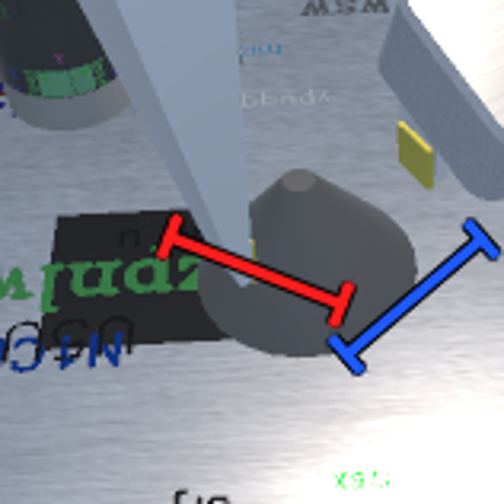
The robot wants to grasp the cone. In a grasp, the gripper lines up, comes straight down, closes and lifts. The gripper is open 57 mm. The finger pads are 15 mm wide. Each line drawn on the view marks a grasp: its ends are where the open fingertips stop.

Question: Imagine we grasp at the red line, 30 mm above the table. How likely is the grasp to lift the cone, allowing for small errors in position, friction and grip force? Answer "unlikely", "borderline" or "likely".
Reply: unlikely
